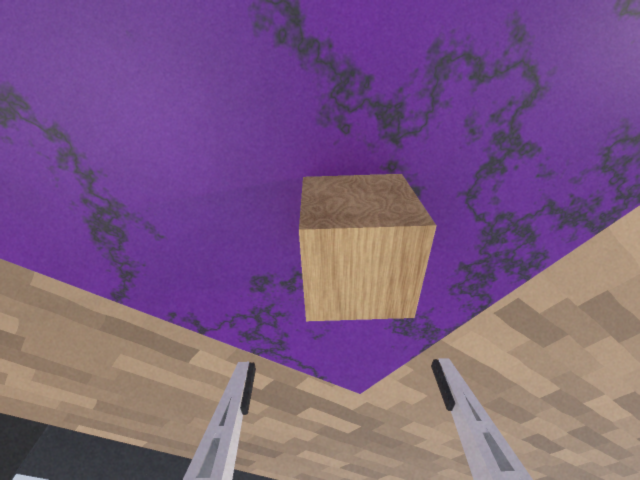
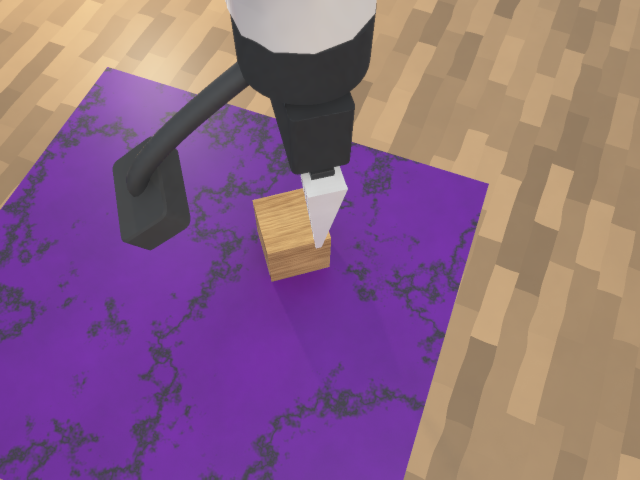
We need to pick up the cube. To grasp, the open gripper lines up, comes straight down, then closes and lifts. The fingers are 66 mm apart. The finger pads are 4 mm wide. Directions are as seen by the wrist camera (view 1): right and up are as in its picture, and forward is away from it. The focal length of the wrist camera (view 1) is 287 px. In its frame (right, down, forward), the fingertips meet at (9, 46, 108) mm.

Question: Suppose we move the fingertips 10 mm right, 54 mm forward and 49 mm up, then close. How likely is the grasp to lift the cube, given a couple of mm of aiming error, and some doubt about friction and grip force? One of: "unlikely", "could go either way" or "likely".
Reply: likely

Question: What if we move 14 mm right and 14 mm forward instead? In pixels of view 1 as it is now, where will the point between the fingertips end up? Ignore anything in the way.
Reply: (373, 348)

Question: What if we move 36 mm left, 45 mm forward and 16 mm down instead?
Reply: (268, 357)

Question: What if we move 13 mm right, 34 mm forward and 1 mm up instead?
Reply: (364, 331)
